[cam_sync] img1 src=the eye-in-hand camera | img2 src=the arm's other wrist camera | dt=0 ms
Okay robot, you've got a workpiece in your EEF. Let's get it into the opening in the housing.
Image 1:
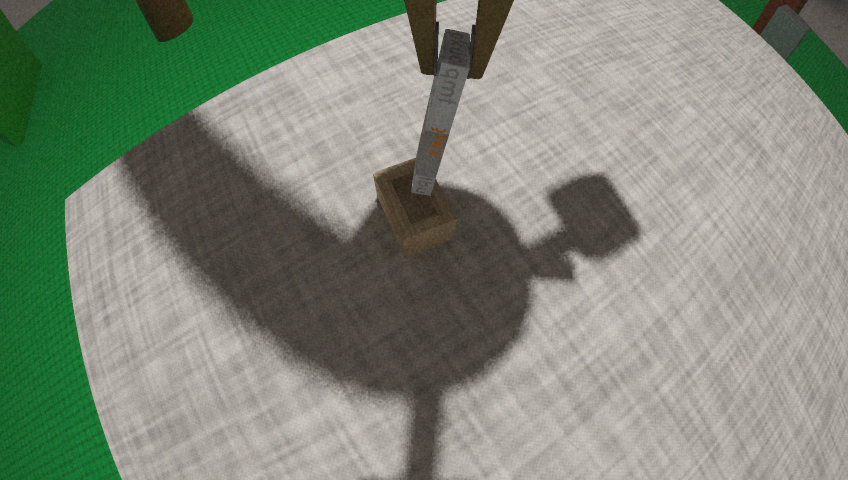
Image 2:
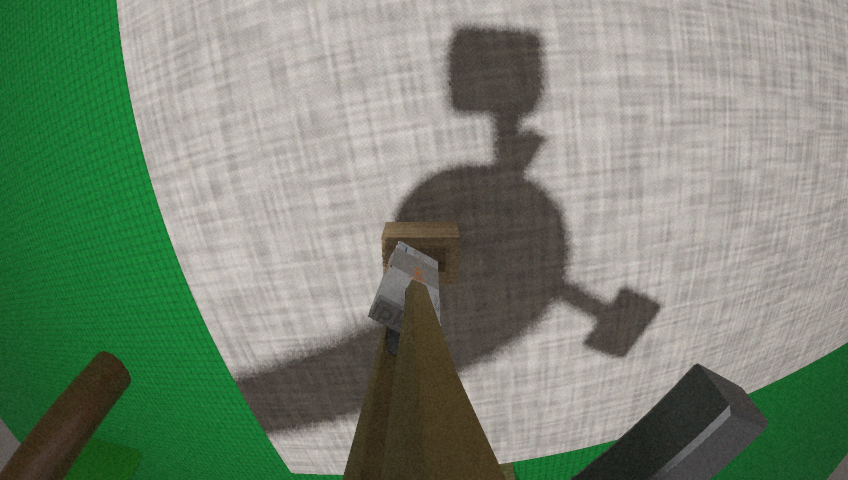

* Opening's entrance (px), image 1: (413, 194)
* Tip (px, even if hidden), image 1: (422, 176)
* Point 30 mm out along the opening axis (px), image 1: (412, 160)
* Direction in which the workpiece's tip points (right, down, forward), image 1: [-0.16, 0.47, 0.87]
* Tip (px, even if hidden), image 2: (414, 258)
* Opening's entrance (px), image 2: (420, 261)
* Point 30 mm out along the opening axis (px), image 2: (419, 289)
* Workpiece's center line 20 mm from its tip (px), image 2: (412, 269)
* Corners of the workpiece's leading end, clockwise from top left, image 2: (400, 242), (435, 261), (428, 273), (393, 254)
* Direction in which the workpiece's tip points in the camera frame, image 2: [0.02, -0.23, 0.97]
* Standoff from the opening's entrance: 9 mm
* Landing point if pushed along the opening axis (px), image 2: (414, 251)
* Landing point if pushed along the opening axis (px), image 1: (422, 185)

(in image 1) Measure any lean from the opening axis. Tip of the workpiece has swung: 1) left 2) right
1

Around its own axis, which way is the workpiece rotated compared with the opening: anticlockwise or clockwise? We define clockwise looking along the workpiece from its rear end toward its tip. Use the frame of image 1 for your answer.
Clockwise

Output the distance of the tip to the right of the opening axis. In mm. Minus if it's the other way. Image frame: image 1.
5

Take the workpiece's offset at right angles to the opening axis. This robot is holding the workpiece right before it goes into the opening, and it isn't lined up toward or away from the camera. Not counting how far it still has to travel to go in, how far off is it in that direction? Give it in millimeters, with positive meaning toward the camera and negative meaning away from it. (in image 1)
-5 mm

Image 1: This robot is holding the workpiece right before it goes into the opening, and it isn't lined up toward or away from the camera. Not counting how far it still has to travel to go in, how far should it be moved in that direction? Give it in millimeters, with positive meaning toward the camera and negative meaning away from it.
+5 mm

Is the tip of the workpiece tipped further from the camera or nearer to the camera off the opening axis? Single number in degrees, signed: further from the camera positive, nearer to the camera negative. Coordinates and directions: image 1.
-4

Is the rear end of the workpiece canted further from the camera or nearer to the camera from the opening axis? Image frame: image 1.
Further

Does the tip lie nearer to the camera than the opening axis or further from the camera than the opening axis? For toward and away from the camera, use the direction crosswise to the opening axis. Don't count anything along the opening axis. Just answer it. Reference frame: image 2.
Nearer

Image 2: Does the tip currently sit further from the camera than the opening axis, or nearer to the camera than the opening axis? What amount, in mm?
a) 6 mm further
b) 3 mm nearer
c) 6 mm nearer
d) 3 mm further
c
